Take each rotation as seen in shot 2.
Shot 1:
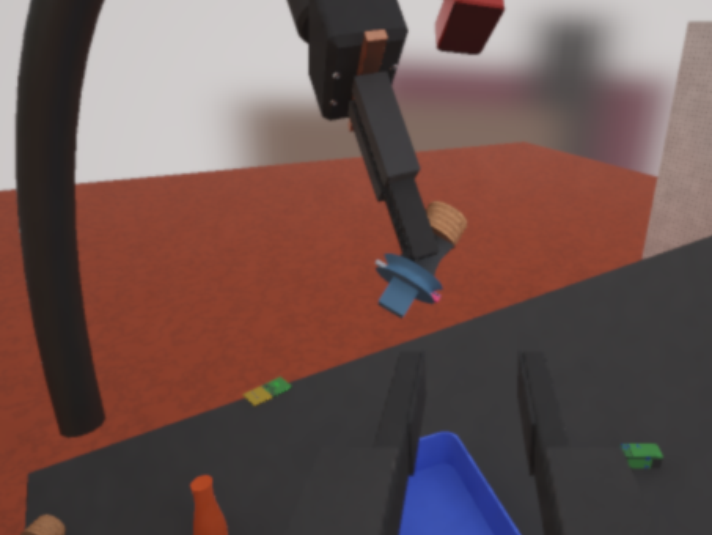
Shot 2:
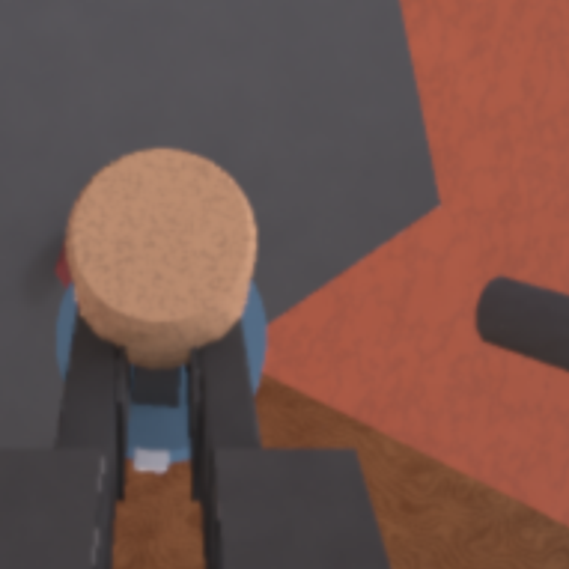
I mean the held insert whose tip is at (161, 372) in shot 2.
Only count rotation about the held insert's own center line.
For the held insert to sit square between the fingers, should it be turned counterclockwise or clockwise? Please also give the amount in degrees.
Counterclockwise, 5°
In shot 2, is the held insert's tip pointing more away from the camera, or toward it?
Away
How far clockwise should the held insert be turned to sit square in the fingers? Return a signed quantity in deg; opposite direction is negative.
-5
